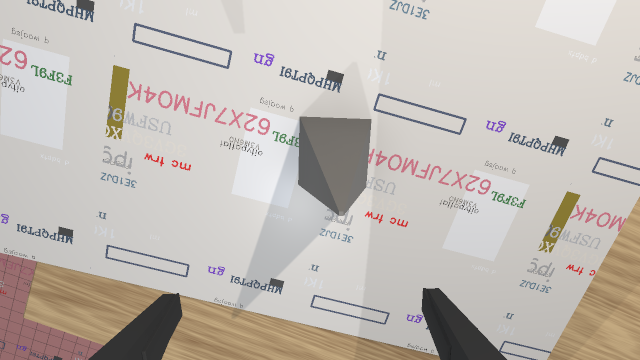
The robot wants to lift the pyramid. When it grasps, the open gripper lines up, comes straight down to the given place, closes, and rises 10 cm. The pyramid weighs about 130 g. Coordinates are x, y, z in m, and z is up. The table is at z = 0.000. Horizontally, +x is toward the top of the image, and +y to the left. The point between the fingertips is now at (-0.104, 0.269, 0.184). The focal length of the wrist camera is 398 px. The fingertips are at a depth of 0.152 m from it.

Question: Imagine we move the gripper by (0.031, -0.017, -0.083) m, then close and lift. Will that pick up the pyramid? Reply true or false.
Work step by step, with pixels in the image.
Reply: Open fingertips: (255, 165) and (420, 161)
Their height above the table: 0.100 m
Way in: clear.
Between the pads: nothing. They close 0.008 m to the side of it.
Answer: false
